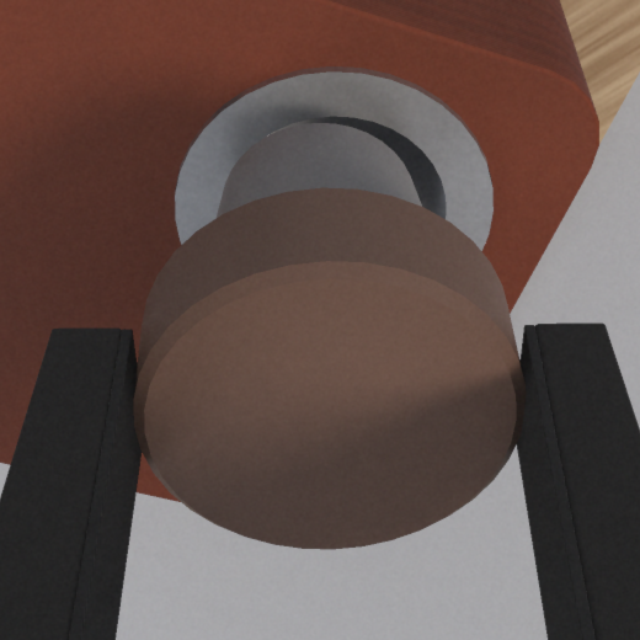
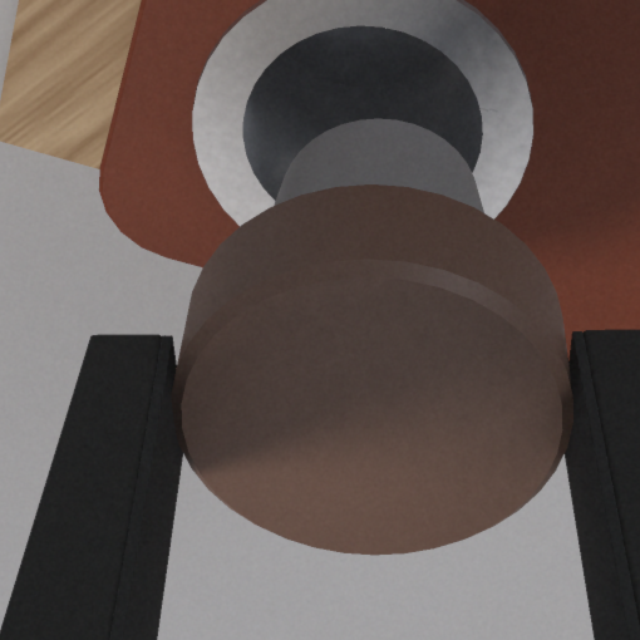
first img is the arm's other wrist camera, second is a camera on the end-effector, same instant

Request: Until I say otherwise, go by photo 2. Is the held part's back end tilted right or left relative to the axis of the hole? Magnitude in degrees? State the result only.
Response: 1° left
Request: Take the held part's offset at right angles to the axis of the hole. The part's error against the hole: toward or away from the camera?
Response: Away
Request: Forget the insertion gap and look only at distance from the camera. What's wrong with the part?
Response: Too far from the camera.
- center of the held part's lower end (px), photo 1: [318, 207]
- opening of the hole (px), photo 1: [334, 214]
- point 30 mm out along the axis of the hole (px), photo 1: [340, 395]
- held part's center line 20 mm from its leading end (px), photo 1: [325, 326]
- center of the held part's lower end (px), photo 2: [379, 205]
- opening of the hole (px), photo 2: [362, 136]
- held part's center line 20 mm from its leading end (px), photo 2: [375, 327]
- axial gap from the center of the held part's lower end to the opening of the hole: 5.7 mm
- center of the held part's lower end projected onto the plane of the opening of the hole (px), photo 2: [379, 175]
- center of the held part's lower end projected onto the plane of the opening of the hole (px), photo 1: [318, 178]
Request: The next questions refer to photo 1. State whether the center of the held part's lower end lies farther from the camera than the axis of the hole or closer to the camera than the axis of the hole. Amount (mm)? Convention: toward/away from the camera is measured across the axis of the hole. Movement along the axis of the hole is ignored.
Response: 4.9 mm closer
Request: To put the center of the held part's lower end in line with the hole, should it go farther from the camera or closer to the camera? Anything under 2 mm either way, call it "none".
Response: farther
